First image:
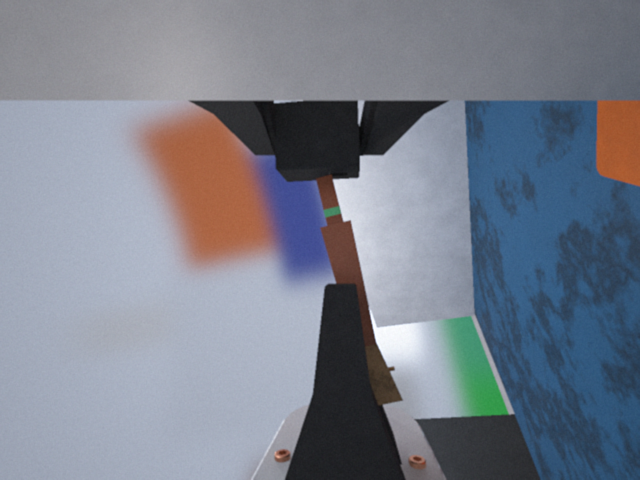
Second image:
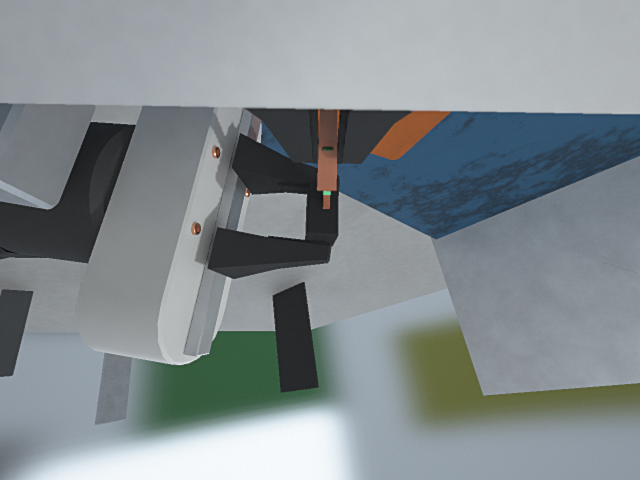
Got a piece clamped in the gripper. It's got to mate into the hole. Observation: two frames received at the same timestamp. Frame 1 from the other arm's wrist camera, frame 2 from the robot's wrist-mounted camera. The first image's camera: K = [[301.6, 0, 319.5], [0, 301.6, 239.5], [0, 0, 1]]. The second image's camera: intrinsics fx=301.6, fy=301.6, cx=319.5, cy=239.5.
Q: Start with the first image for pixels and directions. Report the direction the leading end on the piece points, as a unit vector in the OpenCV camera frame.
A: [-0.23, -0.96, 0.19]
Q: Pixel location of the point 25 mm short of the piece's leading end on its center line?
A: (344, 260)
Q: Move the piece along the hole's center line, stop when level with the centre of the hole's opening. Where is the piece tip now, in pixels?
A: (324, 175)
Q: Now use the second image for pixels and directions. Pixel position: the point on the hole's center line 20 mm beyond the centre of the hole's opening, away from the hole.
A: (331, 172)
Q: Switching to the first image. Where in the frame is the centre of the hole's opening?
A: (338, 174)
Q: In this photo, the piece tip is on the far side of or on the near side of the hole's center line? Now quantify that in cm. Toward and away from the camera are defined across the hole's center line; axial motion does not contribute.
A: 0.08 cm to the far side
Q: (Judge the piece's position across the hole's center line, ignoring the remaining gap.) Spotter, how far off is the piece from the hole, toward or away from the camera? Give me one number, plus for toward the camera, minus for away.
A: -0.8 mm
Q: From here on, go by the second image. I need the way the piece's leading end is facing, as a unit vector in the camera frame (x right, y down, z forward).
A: [0.01, 0.47, 0.88]
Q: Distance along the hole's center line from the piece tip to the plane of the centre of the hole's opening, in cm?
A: 0.07 cm
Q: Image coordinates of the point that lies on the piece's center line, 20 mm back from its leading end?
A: (327, 171)
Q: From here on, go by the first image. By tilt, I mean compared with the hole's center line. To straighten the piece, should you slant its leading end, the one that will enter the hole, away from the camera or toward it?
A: toward
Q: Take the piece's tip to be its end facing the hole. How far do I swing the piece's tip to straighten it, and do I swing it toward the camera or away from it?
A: 6°, toward the camera
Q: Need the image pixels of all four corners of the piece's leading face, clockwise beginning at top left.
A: (315, 178), (331, 174), (332, 177), (316, 181)
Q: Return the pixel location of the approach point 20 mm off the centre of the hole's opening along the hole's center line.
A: (340, 243)
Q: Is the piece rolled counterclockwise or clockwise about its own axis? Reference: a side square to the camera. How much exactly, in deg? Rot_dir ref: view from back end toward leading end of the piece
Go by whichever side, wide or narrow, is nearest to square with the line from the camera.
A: Unclear from this view: probably between 17 deg clockwise and 13 deg counterclockwise. A closer look or another angle would help.
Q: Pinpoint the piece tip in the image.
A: (324, 178)
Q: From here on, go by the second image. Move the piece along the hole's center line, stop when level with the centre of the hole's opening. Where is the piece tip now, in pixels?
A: (326, 205)
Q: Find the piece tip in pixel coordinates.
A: (326, 204)
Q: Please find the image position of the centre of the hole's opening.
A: (325, 195)
